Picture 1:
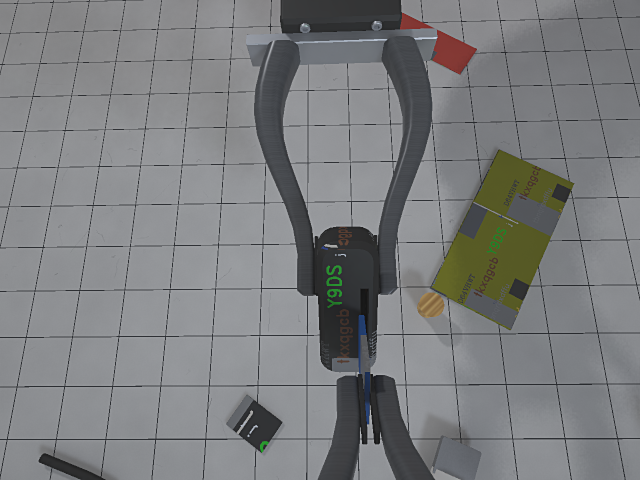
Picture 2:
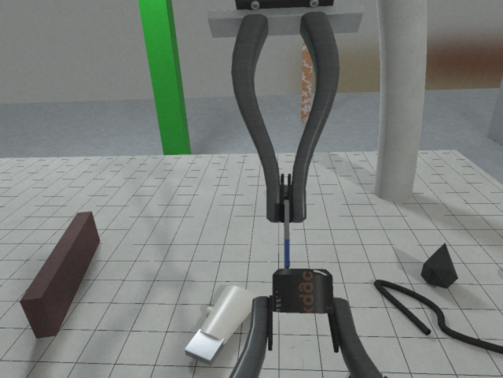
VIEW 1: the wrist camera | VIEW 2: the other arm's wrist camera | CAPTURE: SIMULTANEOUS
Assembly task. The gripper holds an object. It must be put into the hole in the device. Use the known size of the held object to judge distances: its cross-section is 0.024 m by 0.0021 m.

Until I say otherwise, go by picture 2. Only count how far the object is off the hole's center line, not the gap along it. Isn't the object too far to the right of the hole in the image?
Yes
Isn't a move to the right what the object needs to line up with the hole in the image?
No
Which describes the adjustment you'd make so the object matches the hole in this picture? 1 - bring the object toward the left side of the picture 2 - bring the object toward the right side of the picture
1
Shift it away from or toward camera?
Toward
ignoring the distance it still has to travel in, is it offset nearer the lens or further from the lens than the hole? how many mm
further from the lens, 10.0 mm
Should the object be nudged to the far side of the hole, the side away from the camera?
No
